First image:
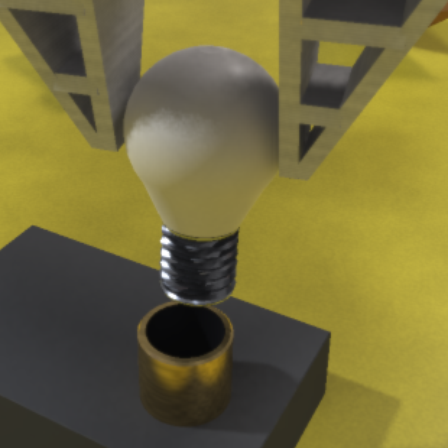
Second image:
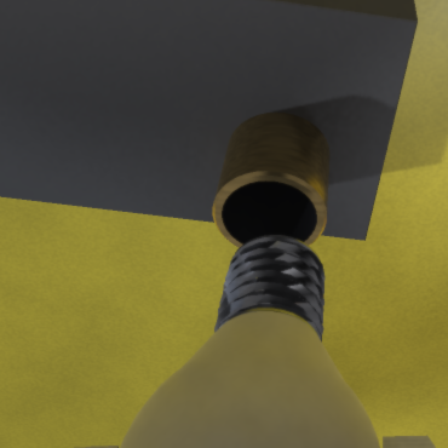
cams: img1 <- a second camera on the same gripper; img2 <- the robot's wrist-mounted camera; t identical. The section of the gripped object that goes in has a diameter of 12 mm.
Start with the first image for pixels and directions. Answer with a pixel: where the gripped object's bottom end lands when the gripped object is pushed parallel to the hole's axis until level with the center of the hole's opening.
(196, 331)
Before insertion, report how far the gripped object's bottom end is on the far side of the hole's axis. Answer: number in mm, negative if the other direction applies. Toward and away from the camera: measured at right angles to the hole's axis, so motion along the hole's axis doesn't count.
0
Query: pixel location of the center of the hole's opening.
(185, 329)
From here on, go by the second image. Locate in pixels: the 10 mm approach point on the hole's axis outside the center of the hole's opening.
(260, 278)
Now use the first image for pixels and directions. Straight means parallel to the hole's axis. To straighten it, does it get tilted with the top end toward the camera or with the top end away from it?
Top toward
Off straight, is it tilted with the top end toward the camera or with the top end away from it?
Top away
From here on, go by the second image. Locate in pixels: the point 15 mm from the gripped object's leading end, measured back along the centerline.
(263, 378)
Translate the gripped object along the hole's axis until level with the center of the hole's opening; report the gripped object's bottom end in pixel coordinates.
(283, 216)
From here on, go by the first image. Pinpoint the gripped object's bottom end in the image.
(196, 285)
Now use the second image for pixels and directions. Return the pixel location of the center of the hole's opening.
(269, 217)
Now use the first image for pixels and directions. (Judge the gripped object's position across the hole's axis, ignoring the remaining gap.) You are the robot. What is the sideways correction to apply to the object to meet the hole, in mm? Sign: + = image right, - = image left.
-2 mm
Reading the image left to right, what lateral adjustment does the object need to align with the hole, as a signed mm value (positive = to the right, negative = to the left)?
-2 mm
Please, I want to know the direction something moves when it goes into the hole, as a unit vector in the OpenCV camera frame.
[0.00, 0.90, 0.43]
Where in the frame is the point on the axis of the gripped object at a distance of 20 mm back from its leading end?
(204, 168)
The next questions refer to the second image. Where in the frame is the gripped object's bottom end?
(276, 270)
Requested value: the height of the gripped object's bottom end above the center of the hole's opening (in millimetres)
9
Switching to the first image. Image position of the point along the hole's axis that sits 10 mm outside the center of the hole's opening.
(185, 279)
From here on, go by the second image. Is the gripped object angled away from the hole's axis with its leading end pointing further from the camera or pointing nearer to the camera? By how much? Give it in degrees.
5.8 degrees further
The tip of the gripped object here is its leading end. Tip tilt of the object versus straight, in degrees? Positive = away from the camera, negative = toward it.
+5.8°
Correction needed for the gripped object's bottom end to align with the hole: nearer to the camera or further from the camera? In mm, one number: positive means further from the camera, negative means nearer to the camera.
0
